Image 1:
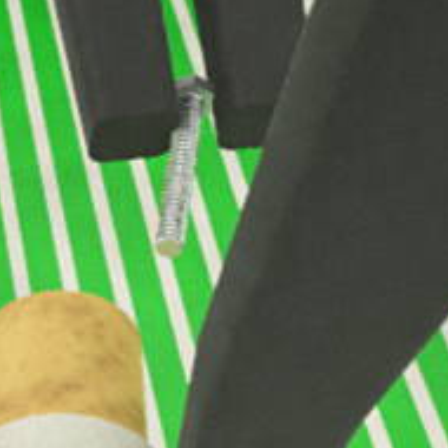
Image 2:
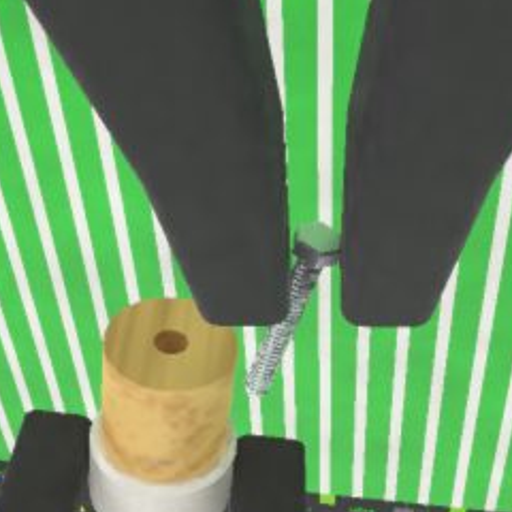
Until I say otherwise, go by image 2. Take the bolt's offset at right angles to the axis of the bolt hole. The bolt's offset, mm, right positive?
10.9 mm
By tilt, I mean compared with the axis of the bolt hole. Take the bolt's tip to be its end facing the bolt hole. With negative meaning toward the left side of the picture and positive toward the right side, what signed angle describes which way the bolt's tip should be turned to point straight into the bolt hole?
+9°
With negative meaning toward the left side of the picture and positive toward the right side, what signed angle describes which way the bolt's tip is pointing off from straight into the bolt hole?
-9°
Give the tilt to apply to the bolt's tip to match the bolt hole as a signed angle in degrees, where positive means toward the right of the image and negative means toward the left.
+9°
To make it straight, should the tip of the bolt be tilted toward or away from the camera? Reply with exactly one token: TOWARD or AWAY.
TOWARD
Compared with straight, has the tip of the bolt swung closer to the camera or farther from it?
farther
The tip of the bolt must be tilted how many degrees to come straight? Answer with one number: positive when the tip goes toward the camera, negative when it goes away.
+5°
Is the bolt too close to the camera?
Yes.
